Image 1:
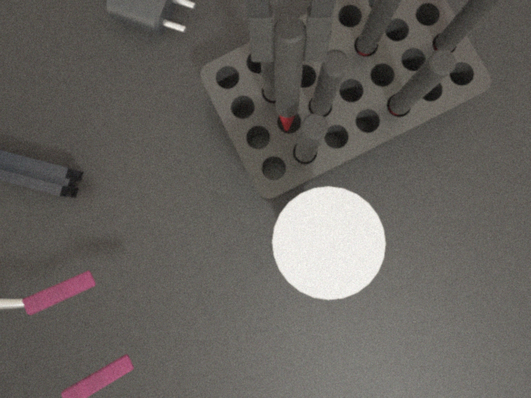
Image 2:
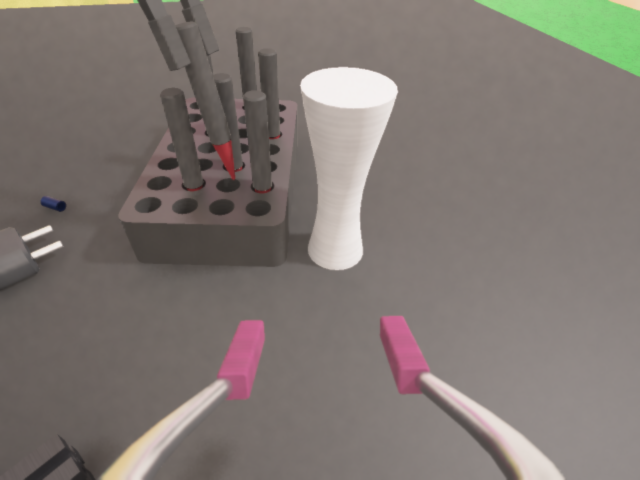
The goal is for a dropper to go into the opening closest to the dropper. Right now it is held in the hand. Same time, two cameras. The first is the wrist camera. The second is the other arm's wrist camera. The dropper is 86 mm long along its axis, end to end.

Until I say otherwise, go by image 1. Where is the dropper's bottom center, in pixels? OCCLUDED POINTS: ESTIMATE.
(286, 129)

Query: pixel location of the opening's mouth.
(289, 121)

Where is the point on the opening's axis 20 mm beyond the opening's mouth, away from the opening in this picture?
(290, 111)

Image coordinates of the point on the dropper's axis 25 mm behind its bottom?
(287, 108)

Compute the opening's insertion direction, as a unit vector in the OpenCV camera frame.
[0.04, 0.07, 1.00]

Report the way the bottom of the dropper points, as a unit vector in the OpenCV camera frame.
[0.04, 0.26, 0.97]

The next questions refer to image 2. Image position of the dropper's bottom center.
(233, 178)

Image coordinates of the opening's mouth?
(228, 185)

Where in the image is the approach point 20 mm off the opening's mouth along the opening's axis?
(223, 158)

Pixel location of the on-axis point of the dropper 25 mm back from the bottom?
(221, 141)

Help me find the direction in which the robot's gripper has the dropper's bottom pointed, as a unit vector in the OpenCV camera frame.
[0.14, 0.76, 0.64]

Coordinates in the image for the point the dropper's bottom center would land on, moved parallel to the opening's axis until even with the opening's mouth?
(235, 189)

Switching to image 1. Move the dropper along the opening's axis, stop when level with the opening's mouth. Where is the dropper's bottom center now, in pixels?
(286, 132)

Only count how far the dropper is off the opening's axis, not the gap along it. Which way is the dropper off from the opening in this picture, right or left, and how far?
Left, 1 mm

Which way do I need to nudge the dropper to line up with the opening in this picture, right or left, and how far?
Right, 1 mm

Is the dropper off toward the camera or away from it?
toward

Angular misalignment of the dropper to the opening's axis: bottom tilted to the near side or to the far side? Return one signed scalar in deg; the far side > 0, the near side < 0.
-10
